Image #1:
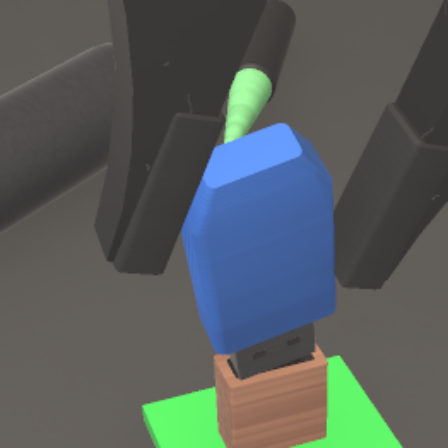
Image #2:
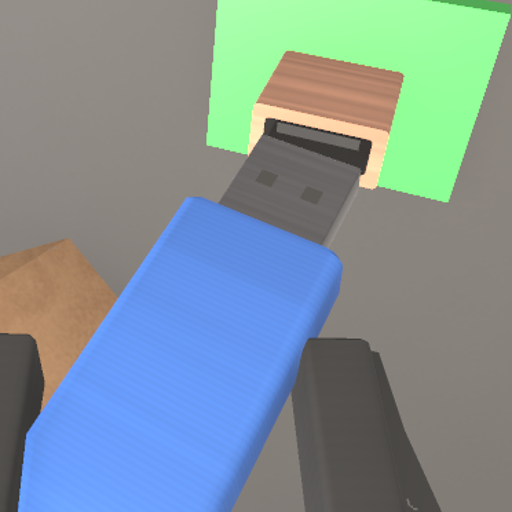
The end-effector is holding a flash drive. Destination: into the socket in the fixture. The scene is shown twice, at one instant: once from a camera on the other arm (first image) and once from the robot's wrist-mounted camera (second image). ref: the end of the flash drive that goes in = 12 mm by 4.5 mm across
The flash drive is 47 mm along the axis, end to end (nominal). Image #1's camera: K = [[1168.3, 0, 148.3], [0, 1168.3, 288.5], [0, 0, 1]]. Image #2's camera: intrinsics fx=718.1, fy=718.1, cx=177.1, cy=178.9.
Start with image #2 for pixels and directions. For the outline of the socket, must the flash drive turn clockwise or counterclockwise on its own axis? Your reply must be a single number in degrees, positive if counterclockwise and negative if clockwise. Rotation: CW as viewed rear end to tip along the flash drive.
-1
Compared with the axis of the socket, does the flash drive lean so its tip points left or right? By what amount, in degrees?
right, 7°
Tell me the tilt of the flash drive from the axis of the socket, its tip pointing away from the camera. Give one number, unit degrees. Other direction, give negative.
-20
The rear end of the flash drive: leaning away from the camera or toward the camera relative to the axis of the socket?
away
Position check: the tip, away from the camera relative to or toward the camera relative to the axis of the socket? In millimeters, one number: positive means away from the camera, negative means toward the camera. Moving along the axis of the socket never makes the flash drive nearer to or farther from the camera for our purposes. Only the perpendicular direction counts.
1.1
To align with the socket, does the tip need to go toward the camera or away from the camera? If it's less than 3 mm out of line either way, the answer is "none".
none
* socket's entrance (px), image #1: [270, 359]
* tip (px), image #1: [272, 354]
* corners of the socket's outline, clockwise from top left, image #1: [225, 359], [302, 340], [315, 359], [236, 379]
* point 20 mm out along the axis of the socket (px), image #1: [267, 248]
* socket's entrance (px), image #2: [314, 146]
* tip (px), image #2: [310, 162]
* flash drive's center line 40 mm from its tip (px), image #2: [120, 486]
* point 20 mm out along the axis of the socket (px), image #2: [271, 254]
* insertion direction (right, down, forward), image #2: [0.35, -0.54, 0.76]
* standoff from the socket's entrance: 1.8 mm
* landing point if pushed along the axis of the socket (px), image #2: [313, 154]
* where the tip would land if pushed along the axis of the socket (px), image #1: [272, 363]
